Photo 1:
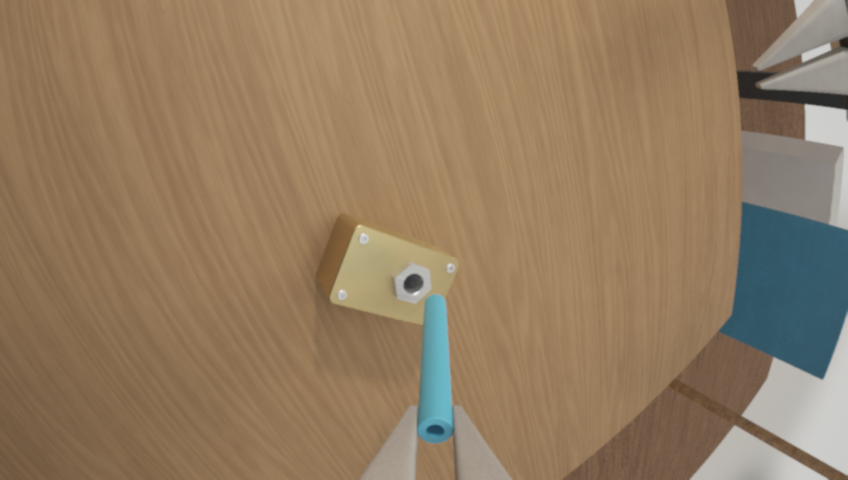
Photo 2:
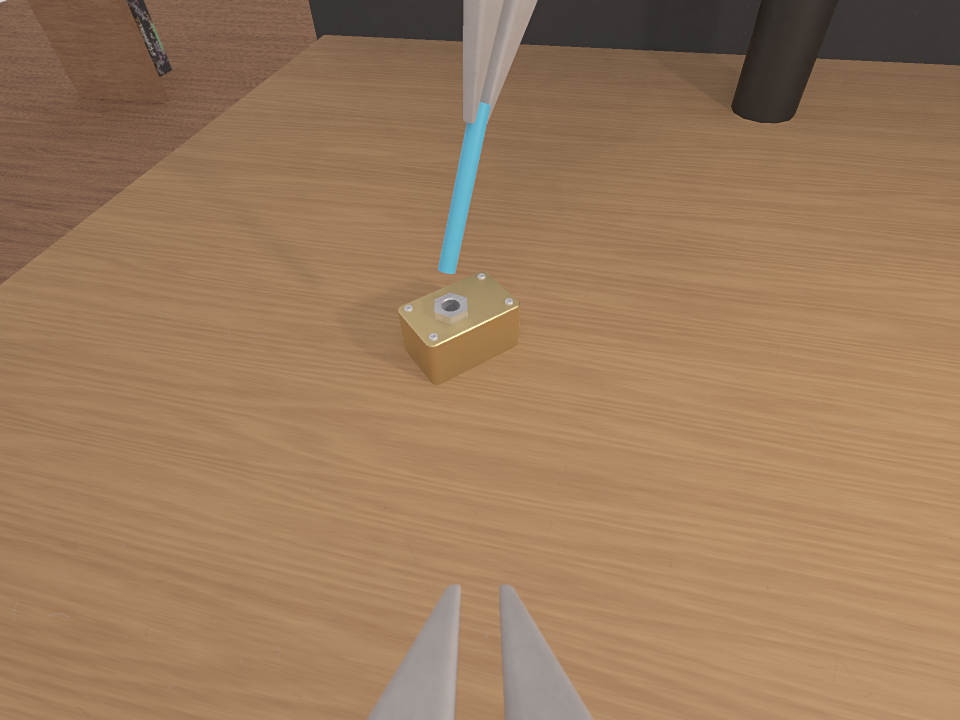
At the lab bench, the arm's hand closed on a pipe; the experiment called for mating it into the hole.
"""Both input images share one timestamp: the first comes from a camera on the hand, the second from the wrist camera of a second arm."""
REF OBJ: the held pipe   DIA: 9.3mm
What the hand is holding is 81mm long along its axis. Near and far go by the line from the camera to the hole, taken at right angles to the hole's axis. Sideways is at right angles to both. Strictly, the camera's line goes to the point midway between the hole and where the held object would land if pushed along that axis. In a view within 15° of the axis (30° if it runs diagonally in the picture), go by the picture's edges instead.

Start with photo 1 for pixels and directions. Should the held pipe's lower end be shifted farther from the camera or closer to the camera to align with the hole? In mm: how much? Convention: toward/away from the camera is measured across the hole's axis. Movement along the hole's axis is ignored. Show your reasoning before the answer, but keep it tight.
Photo 1: tip at (435, 304), hole at (413, 284)
Photo 2: tip at (446, 270), hole at (450, 304)
Let g be the gap along the axis, d the offset away from photo 1's camera, and s the offset downward in photo 1
s ≈ 0.7 mm
In photo 1 it looks 12.6 mm out along the axis: 0.53 g + 0.85 d = 12.6
In photo 2 it looks 17.7 mm out along the axis: 0.75 g - 0.09 d + 0.65 s = 17.7
Solving: g = 23.0 mm, d = 0.5 mm
Final answer: 0.5 mm closer
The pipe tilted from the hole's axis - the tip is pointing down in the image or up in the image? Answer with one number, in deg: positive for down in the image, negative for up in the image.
-18
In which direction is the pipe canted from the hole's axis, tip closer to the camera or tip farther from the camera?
farther
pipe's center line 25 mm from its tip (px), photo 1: (435, 331)
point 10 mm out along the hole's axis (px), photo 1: (422, 291)
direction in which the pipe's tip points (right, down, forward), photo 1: [0.00, -0.27, 0.96]
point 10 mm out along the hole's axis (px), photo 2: (449, 290)
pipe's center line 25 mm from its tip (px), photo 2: (456, 223)
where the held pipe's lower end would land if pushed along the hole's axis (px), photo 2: (449, 304)
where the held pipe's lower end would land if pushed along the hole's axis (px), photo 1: (413, 286)
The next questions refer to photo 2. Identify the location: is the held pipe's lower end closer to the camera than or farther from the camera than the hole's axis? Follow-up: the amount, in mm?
0.6 mm farther
